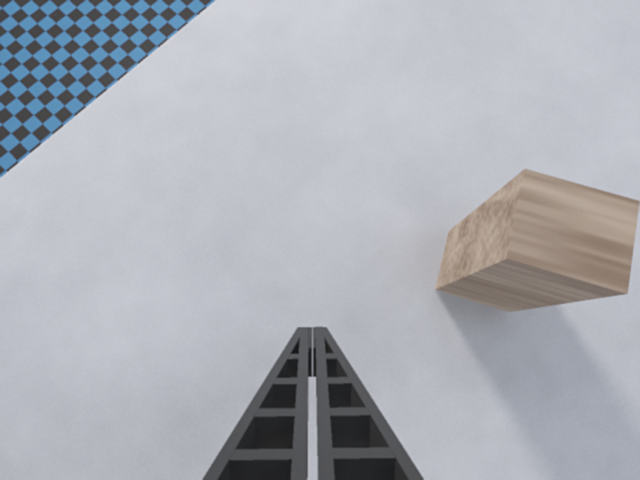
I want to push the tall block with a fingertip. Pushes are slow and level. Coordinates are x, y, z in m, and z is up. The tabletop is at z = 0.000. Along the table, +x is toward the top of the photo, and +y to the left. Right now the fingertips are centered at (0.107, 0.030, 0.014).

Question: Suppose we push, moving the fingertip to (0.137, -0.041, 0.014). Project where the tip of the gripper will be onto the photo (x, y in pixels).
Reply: (496, 263)

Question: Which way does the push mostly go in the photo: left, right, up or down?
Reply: right

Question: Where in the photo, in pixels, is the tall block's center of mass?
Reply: (515, 254)

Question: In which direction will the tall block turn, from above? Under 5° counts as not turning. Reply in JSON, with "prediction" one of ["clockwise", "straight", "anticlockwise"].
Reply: {"prediction": "straight"}

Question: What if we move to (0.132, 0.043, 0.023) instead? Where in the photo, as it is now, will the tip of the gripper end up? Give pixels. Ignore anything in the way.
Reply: (276, 269)

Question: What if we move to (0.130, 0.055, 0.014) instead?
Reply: (248, 279)

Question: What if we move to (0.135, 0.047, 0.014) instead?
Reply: (267, 265)

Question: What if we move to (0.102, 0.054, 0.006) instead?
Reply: (249, 355)
